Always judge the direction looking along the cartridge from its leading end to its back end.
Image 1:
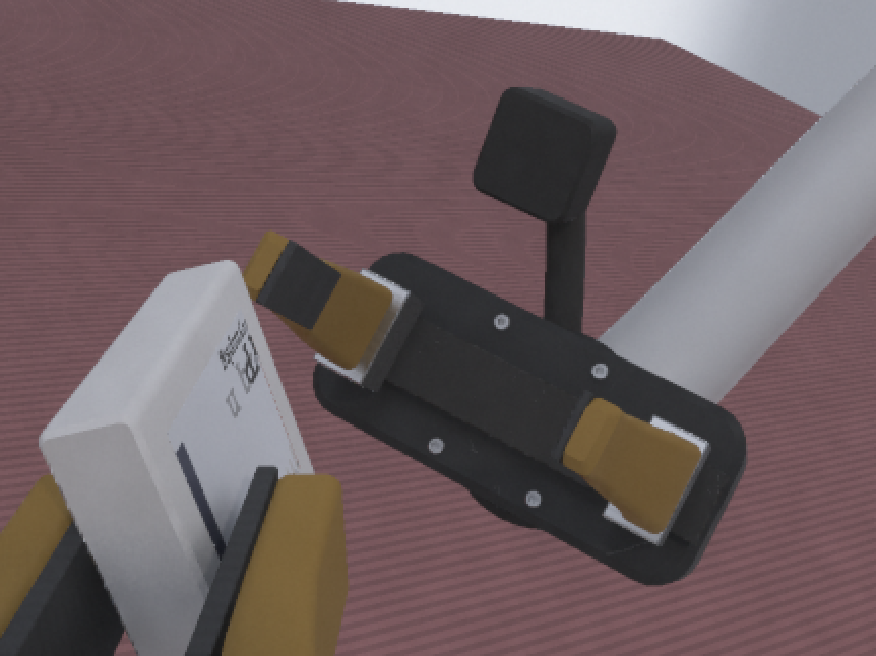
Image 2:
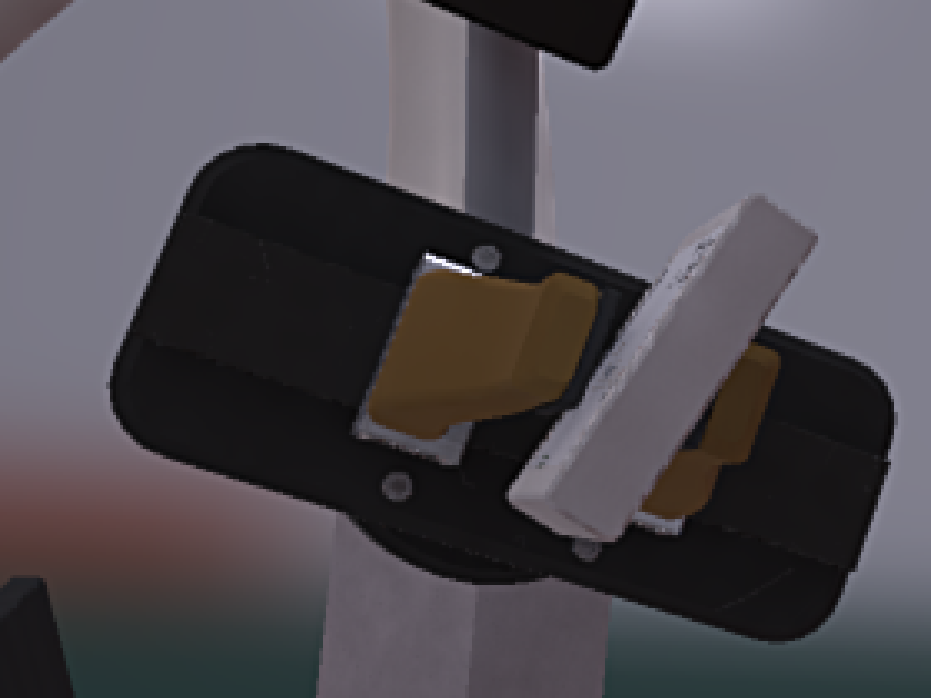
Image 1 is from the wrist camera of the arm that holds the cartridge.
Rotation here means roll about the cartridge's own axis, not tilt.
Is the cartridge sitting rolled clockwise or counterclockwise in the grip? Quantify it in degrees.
14° clockwise

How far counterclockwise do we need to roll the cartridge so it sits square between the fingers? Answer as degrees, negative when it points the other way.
14
